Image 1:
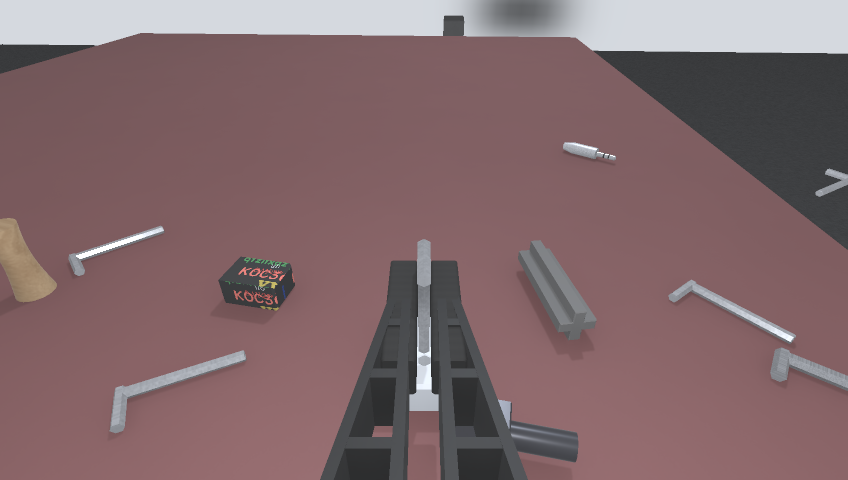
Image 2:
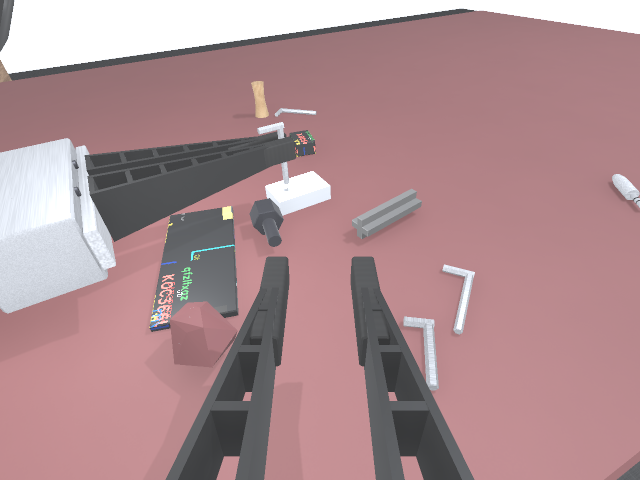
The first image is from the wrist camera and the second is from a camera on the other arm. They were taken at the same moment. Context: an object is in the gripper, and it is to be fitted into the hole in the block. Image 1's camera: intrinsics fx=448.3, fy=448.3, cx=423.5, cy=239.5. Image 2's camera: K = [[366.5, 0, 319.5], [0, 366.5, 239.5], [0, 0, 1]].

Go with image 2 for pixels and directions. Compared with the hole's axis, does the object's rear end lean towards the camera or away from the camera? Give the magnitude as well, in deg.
0 degrees
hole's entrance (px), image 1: (424, 359)
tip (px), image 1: (424, 349)
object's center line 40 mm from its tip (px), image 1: (424, 254)
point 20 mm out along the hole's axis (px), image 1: (424, 318)
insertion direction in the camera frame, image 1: [0.00, 0.83, 0.55]
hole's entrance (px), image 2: (287, 189)
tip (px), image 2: (286, 182)
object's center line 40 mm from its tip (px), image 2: (280, 128)
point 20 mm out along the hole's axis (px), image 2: (284, 164)
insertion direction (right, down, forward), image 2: [0.04, 0.77, 0.63]
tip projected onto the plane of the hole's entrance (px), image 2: (287, 189)
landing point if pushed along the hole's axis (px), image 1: (424, 360)
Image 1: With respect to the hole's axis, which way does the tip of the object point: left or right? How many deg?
0 degrees
